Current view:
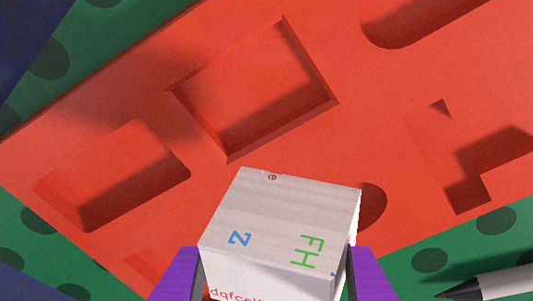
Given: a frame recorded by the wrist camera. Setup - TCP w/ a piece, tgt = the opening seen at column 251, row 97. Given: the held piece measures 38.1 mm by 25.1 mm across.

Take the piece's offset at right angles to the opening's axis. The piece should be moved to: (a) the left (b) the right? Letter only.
a

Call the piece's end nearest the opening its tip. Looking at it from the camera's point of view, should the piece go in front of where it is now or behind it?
front

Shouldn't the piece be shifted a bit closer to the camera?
Yes

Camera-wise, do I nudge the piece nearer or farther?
nearer

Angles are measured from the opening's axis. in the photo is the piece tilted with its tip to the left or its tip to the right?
right

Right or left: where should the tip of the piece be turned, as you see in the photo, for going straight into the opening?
left

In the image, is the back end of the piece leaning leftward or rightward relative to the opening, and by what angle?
Leftward, 16°

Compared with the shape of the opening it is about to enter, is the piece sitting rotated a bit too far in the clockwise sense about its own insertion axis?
Yes

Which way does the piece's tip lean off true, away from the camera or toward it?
Toward
